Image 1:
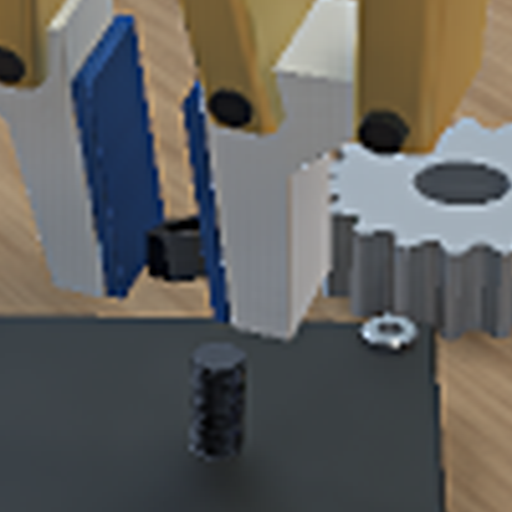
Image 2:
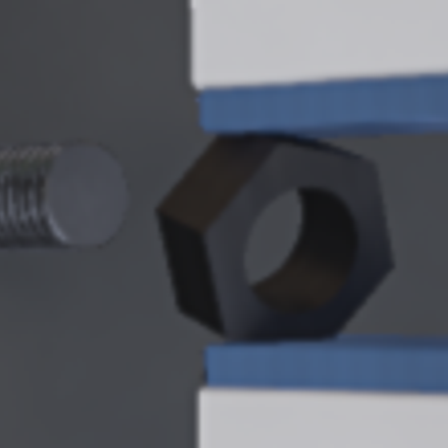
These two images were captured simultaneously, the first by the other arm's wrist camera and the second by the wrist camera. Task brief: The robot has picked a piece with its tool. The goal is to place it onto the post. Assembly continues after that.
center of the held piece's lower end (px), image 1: (200, 270)
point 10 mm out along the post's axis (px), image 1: (219, 276)
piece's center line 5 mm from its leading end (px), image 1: (192, 225)
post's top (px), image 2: (88, 195)
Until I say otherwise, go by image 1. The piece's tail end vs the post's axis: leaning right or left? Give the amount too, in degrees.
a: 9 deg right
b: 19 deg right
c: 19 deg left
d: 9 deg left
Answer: d
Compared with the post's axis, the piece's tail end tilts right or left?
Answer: left
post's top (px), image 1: (218, 355)
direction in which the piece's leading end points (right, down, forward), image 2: [-0.45, -0.27, 0.85]
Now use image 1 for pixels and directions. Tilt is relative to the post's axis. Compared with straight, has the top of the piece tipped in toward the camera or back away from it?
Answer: It has tipped 17 degrees back away from the camera.
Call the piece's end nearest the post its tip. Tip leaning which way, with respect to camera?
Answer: Toward the camera.
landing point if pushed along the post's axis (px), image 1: (199, 357)
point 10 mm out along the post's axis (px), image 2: (216, 189)
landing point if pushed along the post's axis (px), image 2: (105, 227)
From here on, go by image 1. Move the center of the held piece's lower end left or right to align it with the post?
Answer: right
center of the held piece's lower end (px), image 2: (246, 224)
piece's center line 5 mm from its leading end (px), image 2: (301, 250)
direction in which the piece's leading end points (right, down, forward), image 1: [0.19, 0.96, 0.22]
